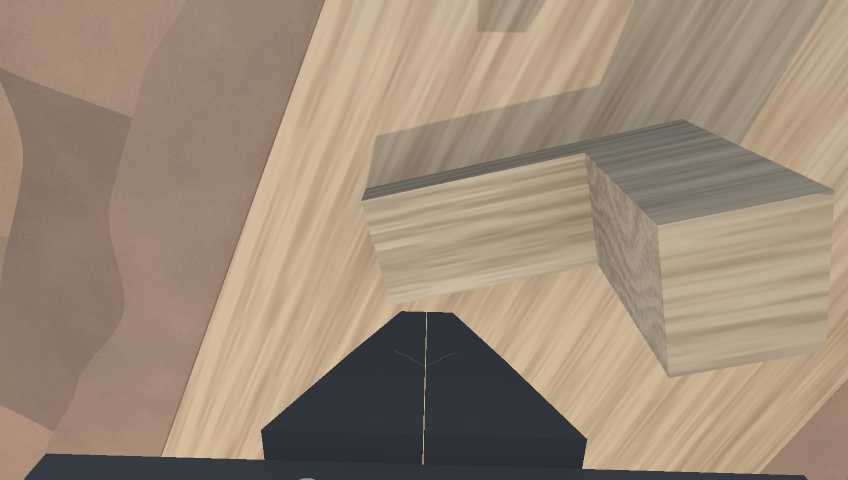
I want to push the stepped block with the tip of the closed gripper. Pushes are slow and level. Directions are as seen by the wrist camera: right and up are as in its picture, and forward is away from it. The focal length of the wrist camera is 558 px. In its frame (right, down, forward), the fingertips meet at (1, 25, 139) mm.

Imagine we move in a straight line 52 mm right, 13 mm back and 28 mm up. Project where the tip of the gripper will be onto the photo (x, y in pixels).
(655, 226)

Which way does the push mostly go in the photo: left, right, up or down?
right

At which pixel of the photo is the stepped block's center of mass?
(616, 227)

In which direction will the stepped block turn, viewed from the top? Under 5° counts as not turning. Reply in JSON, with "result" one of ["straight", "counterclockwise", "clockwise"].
{"result": "clockwise"}
